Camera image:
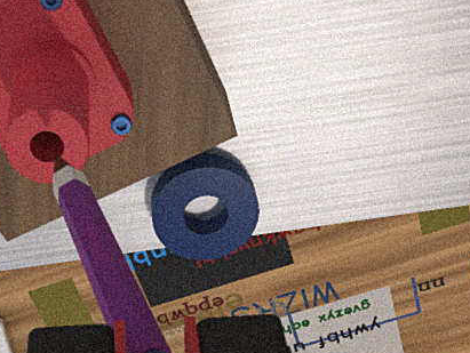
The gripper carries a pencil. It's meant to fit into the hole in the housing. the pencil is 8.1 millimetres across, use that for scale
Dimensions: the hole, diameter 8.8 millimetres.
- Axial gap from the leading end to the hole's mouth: 8.3 mm
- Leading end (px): (56, 155)
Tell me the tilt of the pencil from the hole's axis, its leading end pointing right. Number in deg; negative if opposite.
-10
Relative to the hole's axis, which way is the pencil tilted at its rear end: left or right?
Right
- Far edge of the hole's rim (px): (46, 162)
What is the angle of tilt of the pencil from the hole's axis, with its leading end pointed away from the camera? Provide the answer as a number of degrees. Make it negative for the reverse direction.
9
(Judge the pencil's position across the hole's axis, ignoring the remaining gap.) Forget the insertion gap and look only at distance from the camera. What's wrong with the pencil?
Too close to the camera.
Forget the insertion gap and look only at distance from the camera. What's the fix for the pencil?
Move it away from the camera.
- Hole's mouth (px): (47, 146)
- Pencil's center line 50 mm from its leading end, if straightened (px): (50, 275)
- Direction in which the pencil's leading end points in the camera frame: [-0.24, -0.53, 0.81]
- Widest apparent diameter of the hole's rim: 35 px
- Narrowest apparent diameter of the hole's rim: 31 px
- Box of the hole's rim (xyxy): [29, 131, 64, 162]
